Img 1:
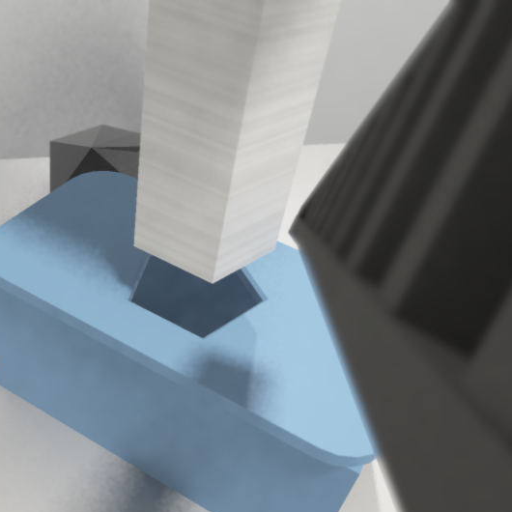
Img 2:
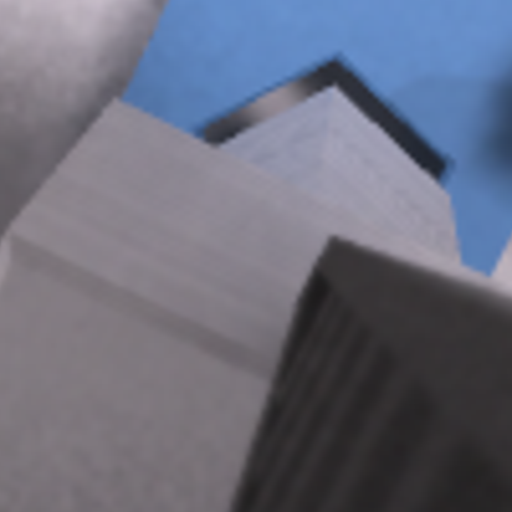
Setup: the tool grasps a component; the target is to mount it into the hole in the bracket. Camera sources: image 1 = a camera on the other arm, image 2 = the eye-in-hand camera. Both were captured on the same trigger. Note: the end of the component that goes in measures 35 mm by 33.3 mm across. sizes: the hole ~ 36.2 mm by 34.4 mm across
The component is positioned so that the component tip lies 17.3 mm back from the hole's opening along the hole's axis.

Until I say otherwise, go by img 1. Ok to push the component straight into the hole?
Yes. It's lined up and straight, so push it straight in.
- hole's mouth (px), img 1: (195, 282)
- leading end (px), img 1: (203, 233)
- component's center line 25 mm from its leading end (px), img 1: (217, 146)
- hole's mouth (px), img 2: (318, 187)
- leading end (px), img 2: (315, 217)
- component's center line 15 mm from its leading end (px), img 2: (310, 247)
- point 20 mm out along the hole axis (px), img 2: (313, 223)
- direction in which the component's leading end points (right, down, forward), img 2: [0.05, -0.13, 0.99]
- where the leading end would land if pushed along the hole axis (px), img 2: (319, 187)
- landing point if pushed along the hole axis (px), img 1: (195, 282)
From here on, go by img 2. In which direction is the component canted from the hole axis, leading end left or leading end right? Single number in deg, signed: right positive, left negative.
0
